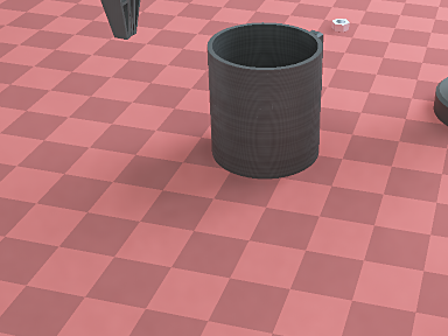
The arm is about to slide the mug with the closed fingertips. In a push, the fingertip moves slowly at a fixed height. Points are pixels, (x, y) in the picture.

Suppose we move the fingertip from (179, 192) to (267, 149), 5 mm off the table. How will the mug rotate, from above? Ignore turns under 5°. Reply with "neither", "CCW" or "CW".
CCW
